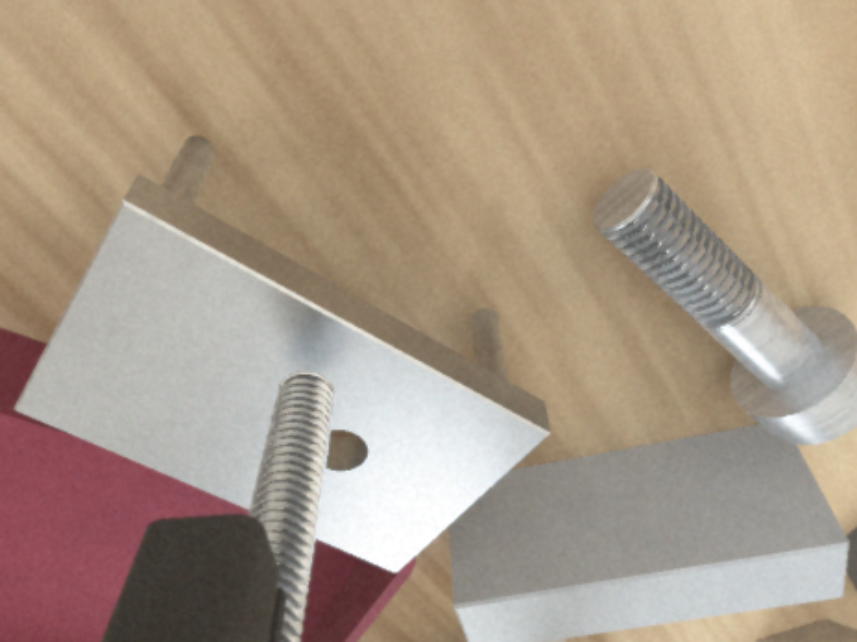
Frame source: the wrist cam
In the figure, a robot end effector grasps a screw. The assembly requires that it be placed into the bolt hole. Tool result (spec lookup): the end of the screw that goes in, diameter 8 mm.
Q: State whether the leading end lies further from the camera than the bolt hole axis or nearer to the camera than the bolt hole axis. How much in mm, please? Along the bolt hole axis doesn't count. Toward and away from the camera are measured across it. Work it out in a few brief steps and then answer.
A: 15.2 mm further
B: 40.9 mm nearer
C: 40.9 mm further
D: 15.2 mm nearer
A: Leading end at (307, 392), bolt hole at (339, 450)
Gap along the axis ≈ 4.6 mm
Pushed straight in, it lands at (310, 370)
Its miss has a component of 76.0 px nearer to the camera
Scale that way ≈ 5.0 px/mm
Offset = 76.0 / 5.0 = 15.2 mm
=> D
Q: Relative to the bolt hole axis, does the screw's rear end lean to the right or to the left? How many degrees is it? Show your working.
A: Leading end at (307, 392)
20 mm back along its center line: (287, 495)
If it were straight, that would be at (289, 503)
The difference has a component of 3.3 px to the left
At about 8.65 px/mm, that's 3.3 / 8.65 = 0.4 mm
Its rear end leans asin(0.4 / 20) = 1° that way, so its leading end points to the right
=> left, 1°
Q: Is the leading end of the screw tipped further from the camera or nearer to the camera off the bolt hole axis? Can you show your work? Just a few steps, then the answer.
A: If it were straight, the screw would be seen about 41° from end-on
It's seen about 38° from end-on
Its rear end leans 41 - 38 = 3° nearer to the camera, so its leading end points further from the camera
=> further
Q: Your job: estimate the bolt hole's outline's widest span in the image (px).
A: 59 px
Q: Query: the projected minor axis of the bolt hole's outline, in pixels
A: 41 px
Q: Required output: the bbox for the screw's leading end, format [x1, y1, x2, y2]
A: [279, 369, 335, 414]
